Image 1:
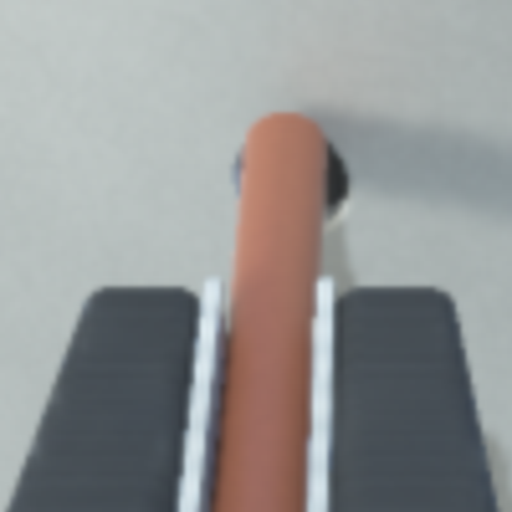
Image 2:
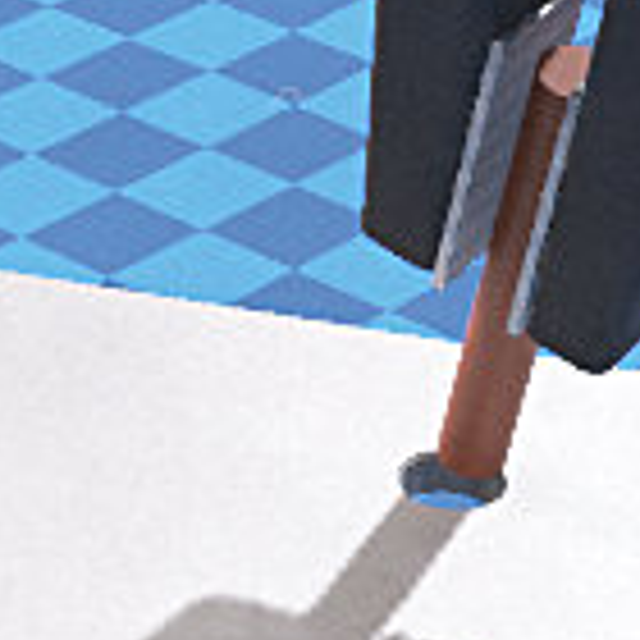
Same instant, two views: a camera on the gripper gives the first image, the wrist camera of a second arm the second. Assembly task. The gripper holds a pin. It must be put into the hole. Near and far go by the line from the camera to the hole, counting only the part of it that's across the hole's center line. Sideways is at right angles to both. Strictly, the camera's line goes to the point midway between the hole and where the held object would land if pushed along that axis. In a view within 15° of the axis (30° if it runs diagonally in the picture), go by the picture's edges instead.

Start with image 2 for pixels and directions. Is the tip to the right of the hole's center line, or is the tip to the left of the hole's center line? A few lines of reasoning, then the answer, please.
Tip at [471, 451], hole at [451, 479]
Gap along the axis ≈ 0.9 mm
Pushed straight in, it lands at [470, 461]
Its miss has a component of 17.1 px right
Scale that way ≈ 14.17 px/mm
Offset = 17.1 / 14.17 = 1.2 mm
=> right
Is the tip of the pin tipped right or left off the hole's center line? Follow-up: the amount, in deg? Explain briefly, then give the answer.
Tip at [471, 451]
30 mm back along its center line: [556, 144]
If it were straight, that would be at [511, 71]
The difference has a component of 51.4 px right
At about 15.22 px/mm, that's 51.4 / 15.22 = 3.4 mm
Its rear end leans asin(3.4 / 30) = 7° that way, so its tip points left
=> left, 7 deg
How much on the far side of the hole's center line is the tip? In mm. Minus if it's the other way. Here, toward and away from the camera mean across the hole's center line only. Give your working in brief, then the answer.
Image 2: tip at [471, 451], hole at [451, 479]
Image 1: tip at [286, 146], hole at [292, 182]
Let g be the gap along the axis, d the offset away from image 2's camera, and s the offset to the right in image 2
s ≈ 1.2 mm
In image 2 it looks 2.1 mm out along the axis: 0.84 g + 0.54 d = 2.1
In image 1 it looks -1.5 mm across the axis (right is positive): -0.84 d + 0.55 s = -1.5
Solving: g = 0.8 mm, d = 2.6 mm
=> 2.6
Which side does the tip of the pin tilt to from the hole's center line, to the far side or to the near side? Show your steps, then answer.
If it were straight, the pin would be seen about 58° from end-on
It's seen about 44° from end-on
Its rear end leans 58 - 44 = 14° to the near side, so its tip points to the far side
=> far side
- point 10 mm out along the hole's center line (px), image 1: [249, 254]
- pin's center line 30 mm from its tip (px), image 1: [263, 483]
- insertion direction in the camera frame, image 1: [0.22, -0.49, 0.84]
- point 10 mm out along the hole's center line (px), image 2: [464, 358]
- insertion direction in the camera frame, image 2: [-0.11, 0.82, 0.56]
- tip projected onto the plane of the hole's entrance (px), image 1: [289, 140]
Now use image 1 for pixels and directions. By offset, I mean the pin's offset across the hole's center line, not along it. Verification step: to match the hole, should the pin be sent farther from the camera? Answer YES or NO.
YES
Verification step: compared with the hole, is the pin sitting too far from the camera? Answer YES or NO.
NO
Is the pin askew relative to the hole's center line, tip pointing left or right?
left
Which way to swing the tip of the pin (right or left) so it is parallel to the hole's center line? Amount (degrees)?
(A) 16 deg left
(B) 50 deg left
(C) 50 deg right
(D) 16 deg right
D
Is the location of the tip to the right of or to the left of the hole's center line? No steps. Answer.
left
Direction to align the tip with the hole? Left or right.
right
